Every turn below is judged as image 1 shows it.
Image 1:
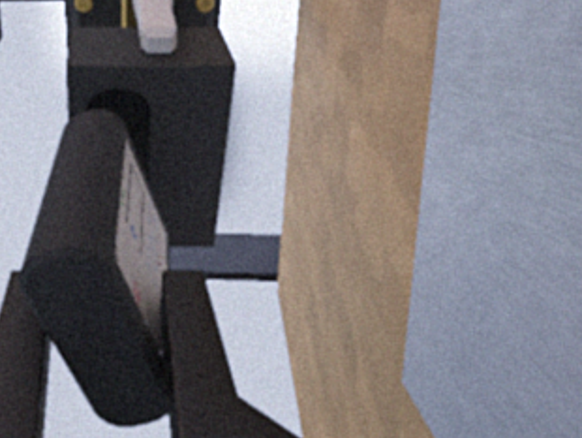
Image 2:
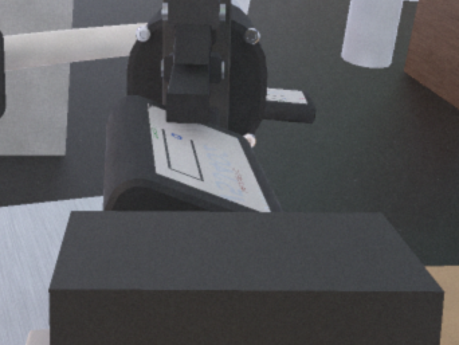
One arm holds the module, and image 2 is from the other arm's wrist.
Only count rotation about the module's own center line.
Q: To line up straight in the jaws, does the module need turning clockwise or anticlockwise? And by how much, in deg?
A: Clockwise, 22.2°
